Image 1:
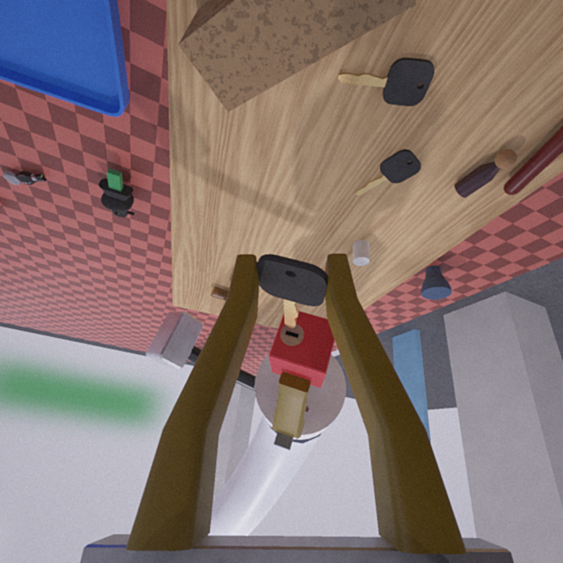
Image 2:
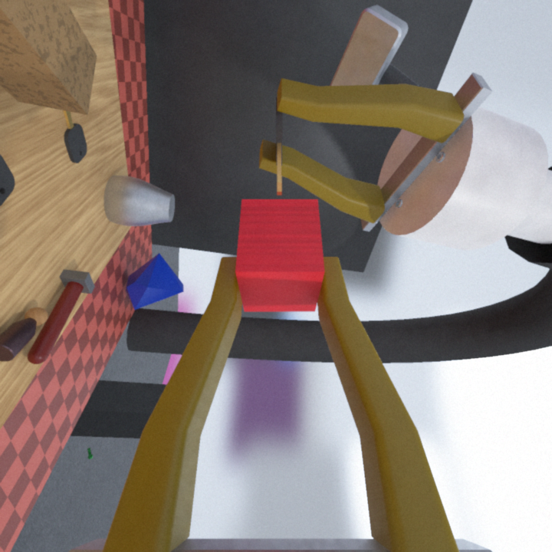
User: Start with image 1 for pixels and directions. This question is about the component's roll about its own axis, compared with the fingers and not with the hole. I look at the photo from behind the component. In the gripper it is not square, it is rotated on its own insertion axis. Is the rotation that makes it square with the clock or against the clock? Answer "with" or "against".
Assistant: against
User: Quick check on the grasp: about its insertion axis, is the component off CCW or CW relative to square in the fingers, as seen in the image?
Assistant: CW
